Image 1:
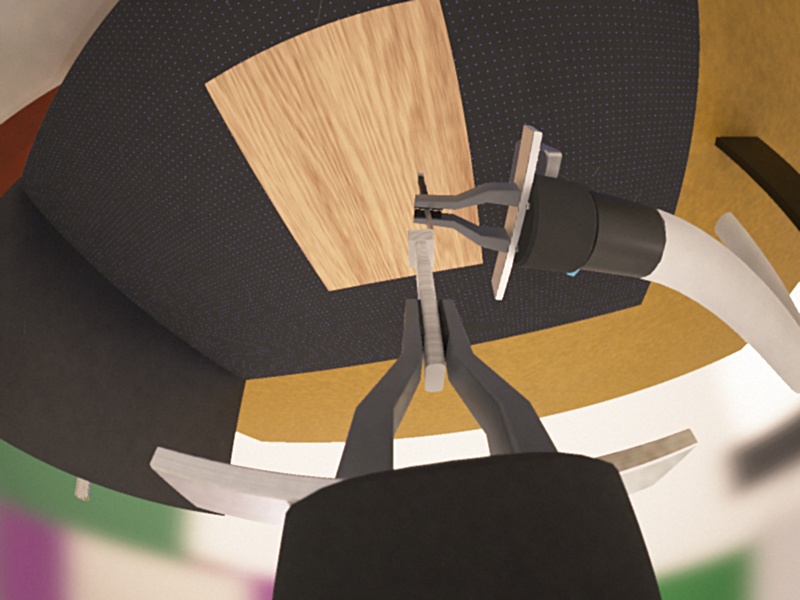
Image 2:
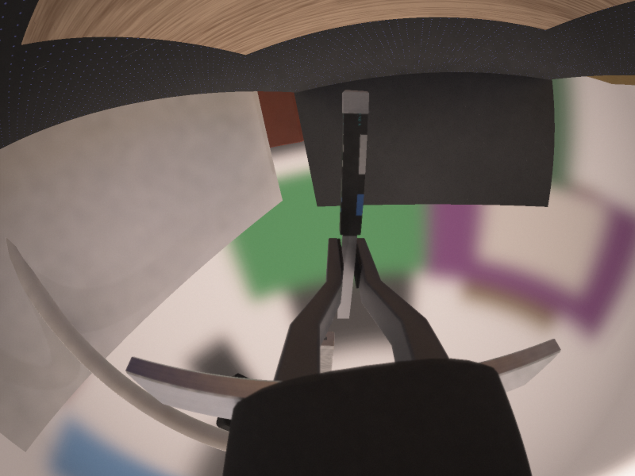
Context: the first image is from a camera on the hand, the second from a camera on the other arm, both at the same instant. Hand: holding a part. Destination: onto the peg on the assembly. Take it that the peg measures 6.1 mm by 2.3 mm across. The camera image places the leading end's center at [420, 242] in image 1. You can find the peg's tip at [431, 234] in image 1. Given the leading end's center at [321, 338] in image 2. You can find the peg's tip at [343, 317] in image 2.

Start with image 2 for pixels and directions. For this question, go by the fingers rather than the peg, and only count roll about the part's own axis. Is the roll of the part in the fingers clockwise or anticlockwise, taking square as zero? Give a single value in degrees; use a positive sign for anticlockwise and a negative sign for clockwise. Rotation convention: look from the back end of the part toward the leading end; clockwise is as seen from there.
+3.9
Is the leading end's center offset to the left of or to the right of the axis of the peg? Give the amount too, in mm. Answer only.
11.6 mm left
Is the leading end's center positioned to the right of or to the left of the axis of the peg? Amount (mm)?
11.6 mm left
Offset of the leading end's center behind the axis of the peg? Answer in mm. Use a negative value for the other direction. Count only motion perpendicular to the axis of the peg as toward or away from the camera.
+8.6
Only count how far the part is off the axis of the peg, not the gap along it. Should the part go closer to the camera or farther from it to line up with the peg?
Closer
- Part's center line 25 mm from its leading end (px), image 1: [423, 271]
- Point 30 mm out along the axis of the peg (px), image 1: [436, 262]
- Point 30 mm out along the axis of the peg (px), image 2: [339, 351]
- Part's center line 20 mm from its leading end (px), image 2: [321, 356]
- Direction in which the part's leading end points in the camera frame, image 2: [0.00, -0.89, -0.46]
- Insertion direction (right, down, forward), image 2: [0.00, -0.89, -0.46]
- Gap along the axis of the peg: 28.4 mm
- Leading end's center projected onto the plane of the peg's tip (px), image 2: [322, 305]
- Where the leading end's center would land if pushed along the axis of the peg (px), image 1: [417, 217]
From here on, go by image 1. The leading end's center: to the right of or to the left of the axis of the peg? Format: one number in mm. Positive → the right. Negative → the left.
-7.1
